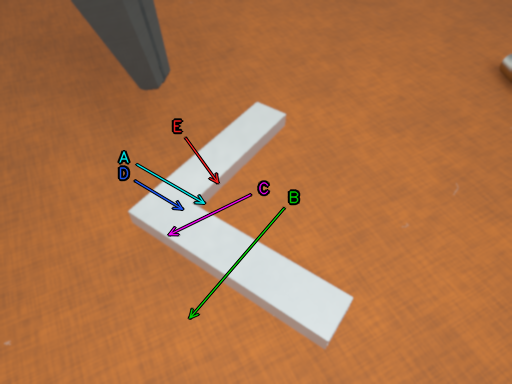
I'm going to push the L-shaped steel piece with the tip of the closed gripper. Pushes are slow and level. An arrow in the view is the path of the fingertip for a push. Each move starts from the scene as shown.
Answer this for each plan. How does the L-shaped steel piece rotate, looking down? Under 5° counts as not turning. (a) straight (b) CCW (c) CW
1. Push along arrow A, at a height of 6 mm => b
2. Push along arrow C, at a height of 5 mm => a
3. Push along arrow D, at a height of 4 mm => b
